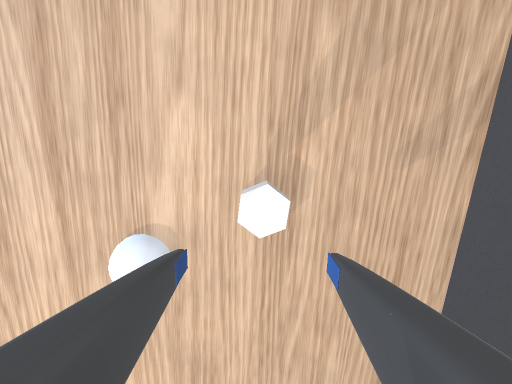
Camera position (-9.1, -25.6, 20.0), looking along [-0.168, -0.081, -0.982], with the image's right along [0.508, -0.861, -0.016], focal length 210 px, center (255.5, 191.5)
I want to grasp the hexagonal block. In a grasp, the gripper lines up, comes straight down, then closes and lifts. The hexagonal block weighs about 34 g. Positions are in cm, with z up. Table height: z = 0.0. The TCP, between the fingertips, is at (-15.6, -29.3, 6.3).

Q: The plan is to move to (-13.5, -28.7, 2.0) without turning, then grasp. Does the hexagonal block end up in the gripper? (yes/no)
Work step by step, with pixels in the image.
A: Open fingertips: (208, 212) and (319, 214)
Their height above the table: 2.0 cm
Way in: clear.
The fingers overlap it by 0.3 cm from their tips.
Width at the pads: 4.4 cm
Once gripped, the pads press on it about 5° from head-on.
Weight: about 34 g
Center of mass: (263, 208), 0.2 cm horizontally from the middle of where it's gripped
The pads can hold that.
Answer: yes

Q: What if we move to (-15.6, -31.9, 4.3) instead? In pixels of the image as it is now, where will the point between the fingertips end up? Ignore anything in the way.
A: (285, 262)

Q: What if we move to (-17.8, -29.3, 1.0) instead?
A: (246, 249)

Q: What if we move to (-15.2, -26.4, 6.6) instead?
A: (223, 236)

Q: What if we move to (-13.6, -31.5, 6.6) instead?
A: (300, 253)
